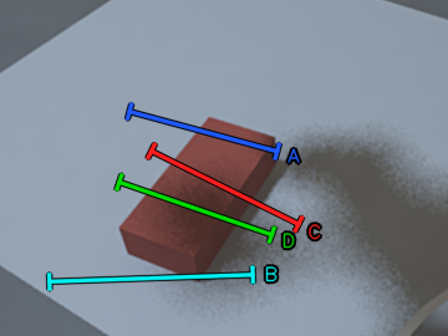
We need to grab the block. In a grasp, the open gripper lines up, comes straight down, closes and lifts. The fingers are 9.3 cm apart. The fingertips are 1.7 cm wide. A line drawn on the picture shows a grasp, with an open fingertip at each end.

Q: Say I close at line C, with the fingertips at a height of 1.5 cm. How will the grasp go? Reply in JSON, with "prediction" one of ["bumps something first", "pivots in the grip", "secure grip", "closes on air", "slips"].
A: {"prediction": "secure grip"}
